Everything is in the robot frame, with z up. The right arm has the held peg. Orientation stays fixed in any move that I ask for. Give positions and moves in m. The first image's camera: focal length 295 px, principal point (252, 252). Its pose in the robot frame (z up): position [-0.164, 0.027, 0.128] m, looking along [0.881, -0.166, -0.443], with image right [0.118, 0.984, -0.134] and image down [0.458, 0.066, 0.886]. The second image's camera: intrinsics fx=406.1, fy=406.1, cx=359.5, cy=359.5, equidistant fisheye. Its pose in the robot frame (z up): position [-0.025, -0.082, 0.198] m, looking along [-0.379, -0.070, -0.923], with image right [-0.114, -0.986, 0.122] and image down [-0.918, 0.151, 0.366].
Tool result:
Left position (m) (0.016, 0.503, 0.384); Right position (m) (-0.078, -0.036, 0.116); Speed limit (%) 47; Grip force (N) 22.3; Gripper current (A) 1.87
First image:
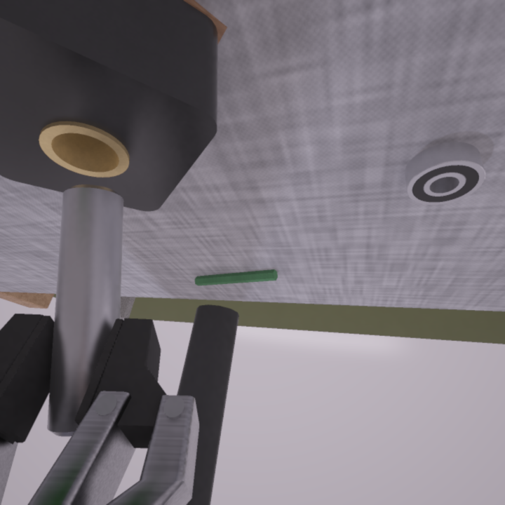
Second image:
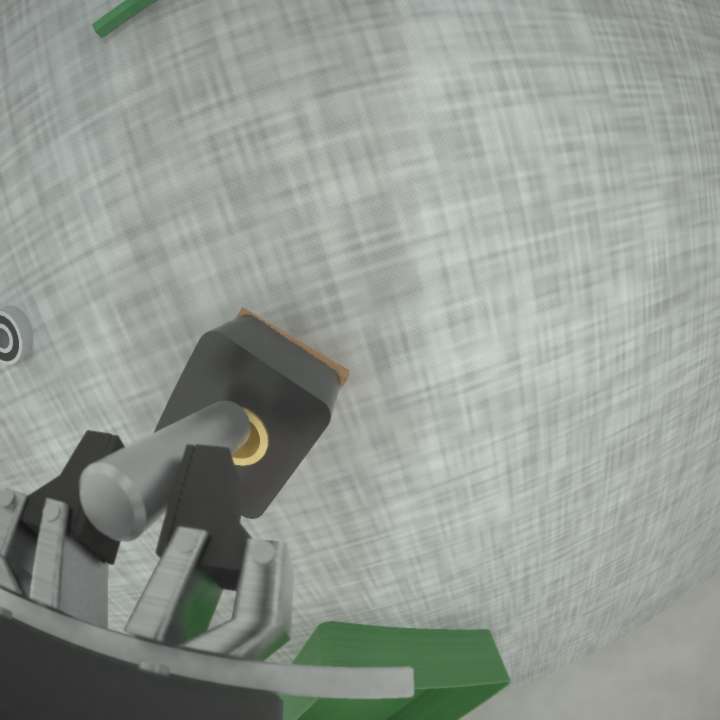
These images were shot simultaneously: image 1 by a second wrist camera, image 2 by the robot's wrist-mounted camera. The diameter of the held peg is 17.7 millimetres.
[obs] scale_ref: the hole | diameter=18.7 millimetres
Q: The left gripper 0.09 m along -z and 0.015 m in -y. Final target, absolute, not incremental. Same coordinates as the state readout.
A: (0.016, 0.488, 0.294)
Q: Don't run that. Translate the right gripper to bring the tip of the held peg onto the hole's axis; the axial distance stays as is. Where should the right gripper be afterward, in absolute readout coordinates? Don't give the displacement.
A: (-0.087, -0.034, 0.117)
